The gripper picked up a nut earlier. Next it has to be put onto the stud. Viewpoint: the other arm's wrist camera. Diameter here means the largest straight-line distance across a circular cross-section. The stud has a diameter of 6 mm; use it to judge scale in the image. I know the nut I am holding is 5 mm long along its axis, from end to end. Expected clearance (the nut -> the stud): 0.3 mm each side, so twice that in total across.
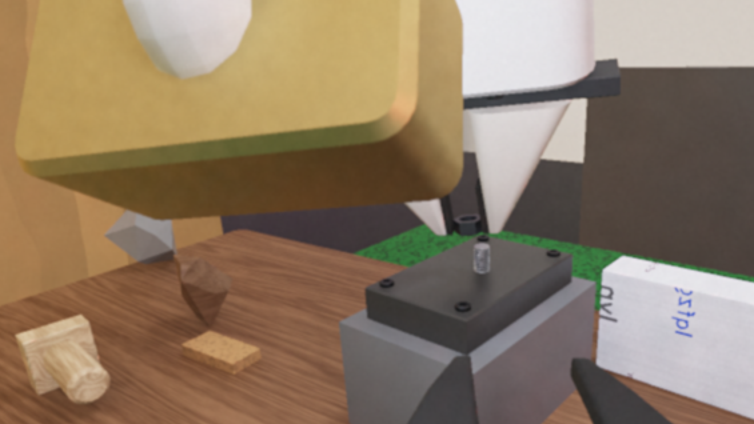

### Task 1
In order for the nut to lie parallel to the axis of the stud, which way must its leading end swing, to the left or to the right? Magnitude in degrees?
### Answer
left, 4.6 deg
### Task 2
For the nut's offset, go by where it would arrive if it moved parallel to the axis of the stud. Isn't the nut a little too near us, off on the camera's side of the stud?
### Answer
No
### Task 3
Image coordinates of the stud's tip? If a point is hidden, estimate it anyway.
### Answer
x=481, y=245
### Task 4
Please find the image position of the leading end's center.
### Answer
x=469, y=231
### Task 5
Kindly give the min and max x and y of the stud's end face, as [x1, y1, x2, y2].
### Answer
[473, 243, 489, 248]
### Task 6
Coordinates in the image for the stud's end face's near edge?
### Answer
x=481, y=248
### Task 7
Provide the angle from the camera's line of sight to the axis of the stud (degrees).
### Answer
70.6 deg
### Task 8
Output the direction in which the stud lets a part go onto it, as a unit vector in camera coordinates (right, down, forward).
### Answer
[0.03, 0.94, 0.34]
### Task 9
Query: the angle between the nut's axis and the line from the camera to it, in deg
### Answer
72.1 deg
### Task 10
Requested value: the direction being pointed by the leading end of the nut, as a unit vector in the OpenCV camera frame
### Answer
[0.11, 0.93, 0.34]
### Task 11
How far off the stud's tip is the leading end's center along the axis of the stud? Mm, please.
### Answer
4.2 mm
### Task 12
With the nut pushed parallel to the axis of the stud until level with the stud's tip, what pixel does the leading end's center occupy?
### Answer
x=469, y=242
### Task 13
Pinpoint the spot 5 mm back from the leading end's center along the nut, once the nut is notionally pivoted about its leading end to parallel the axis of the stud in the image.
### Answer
x=469, y=218
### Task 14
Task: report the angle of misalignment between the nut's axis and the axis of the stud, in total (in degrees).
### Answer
4.6 deg
